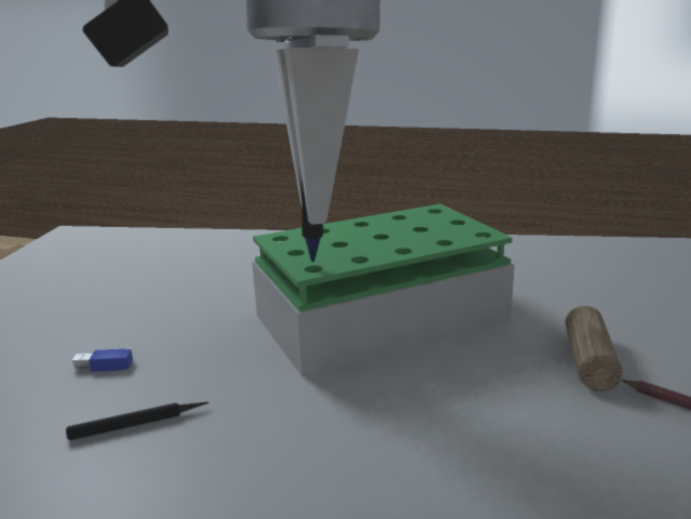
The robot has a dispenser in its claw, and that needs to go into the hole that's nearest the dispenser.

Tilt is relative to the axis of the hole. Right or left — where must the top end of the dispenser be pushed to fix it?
It must be pushed to the left.
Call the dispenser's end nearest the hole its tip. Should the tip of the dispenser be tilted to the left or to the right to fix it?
The tip should be tilted to the right.
